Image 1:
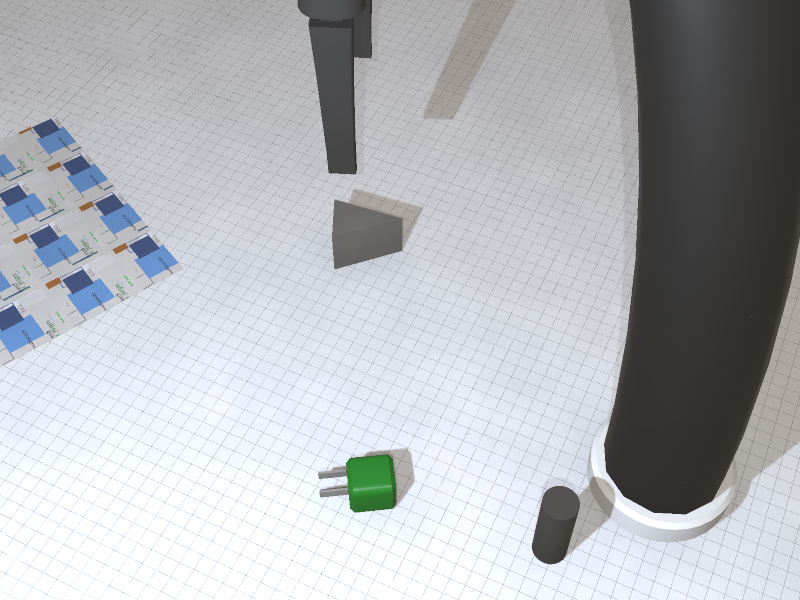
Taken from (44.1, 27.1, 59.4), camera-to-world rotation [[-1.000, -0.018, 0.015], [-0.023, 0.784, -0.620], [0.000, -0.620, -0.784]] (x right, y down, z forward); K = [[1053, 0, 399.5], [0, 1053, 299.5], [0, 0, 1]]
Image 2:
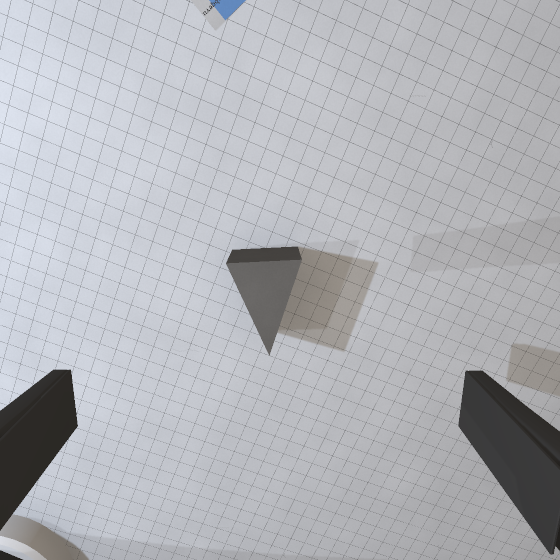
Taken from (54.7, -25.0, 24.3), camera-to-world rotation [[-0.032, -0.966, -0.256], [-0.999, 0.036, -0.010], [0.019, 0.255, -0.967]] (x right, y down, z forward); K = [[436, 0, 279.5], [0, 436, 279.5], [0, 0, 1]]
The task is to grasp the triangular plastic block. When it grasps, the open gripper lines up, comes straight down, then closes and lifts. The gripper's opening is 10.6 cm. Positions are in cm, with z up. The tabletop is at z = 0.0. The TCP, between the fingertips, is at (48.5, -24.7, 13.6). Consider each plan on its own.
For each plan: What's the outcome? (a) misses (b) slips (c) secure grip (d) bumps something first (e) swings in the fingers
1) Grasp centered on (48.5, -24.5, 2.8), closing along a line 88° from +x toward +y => c
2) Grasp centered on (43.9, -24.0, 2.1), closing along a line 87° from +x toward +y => a
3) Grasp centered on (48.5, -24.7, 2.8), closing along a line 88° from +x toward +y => c
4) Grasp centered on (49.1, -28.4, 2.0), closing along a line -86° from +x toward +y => d
